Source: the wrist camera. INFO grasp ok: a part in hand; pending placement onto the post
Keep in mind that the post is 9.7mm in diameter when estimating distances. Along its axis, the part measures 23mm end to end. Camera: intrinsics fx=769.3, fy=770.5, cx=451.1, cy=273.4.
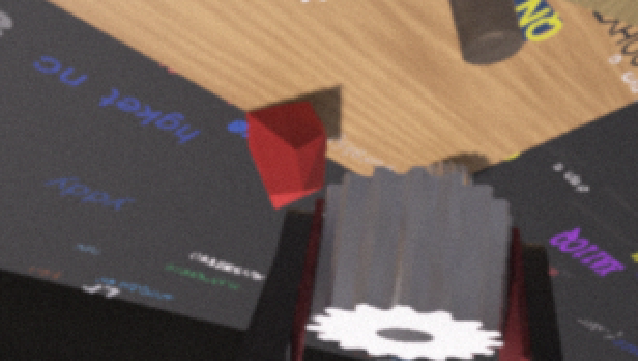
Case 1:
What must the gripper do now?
Swing the part's back end 16° right and 9° away from the camera, pivoting on its leading end. Move the part 17.5 mm right and 20.7 mm towards the camera. Then push it straight on.
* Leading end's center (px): (418, 209)
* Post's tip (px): (492, 49)
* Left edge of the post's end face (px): (461, 56)
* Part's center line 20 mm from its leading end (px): (407, 319)
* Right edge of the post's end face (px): (524, 41)
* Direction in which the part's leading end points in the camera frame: [0.08, -0.94, 0.34]
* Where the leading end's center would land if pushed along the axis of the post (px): (401, 128)
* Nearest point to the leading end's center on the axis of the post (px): (516, 142)
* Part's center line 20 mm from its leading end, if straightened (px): (442, 320)
